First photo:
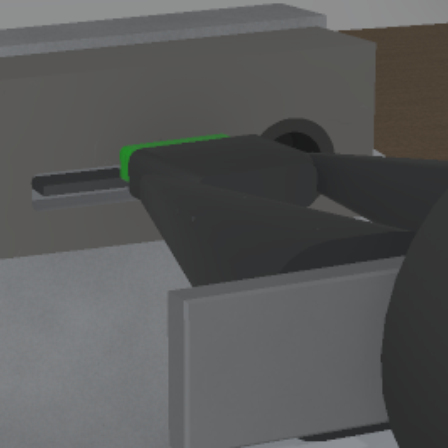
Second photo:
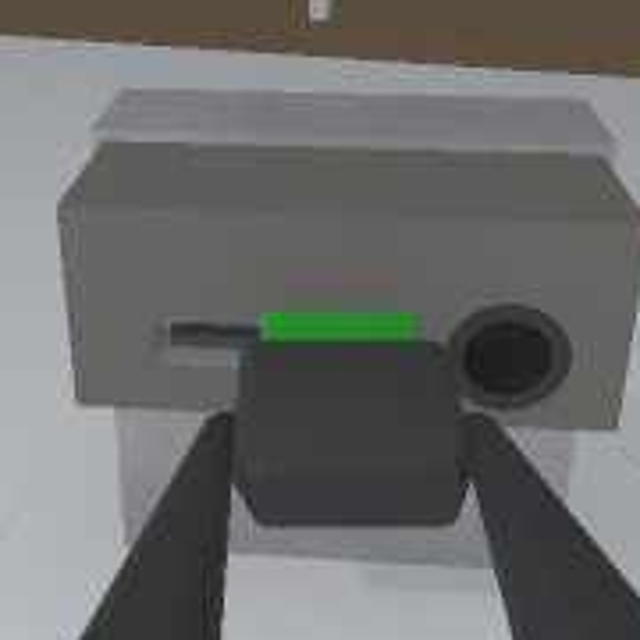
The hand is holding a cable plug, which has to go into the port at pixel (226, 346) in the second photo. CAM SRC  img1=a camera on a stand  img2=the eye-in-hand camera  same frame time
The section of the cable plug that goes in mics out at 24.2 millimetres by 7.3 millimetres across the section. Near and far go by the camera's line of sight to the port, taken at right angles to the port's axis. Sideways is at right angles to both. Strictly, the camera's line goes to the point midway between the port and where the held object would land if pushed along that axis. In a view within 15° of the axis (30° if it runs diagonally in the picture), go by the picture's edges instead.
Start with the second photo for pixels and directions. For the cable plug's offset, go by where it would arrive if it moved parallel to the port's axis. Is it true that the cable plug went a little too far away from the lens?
No
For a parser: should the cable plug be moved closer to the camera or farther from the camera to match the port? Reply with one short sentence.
It should be moved farther from the camera.
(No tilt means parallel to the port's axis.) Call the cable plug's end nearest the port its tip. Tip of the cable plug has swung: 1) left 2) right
1
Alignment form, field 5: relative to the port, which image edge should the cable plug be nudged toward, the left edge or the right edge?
Left edge
